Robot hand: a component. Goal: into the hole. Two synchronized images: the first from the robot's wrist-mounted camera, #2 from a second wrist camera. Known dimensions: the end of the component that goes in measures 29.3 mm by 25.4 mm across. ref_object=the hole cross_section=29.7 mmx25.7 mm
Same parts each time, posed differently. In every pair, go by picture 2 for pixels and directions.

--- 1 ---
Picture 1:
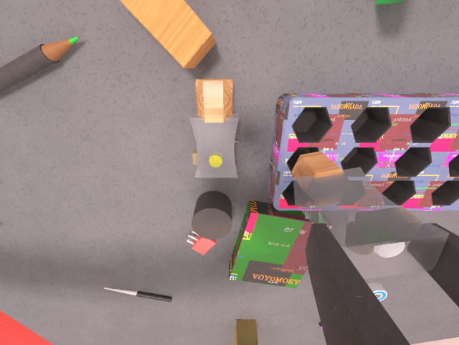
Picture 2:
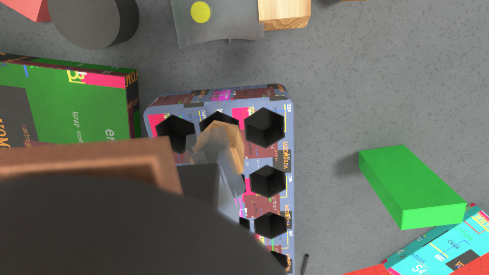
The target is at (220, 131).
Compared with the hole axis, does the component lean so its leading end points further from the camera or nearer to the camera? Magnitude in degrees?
0°

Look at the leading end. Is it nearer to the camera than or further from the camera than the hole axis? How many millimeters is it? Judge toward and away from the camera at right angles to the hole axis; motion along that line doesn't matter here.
nearer, 2.9 mm

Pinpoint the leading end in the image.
(222, 139)

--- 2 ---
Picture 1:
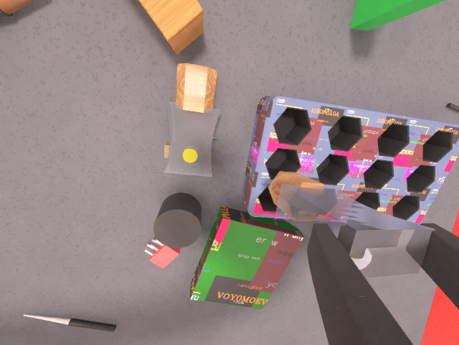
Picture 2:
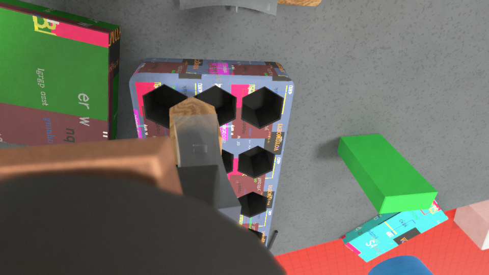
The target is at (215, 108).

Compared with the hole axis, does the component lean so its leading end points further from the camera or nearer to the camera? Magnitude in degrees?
nearer, 6°

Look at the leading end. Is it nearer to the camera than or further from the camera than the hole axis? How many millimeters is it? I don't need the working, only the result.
nearer, 0.1 mm

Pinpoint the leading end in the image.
(192, 116)

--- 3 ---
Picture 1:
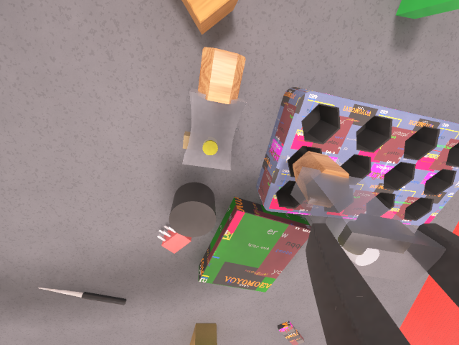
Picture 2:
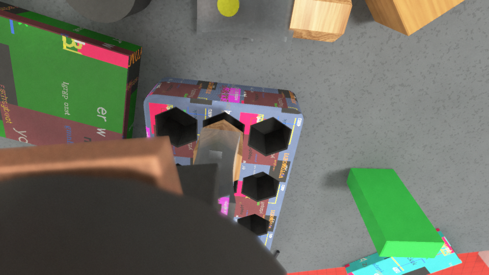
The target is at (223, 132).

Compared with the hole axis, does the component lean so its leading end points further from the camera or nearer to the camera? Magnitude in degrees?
further, 6°

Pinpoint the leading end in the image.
(222, 139)
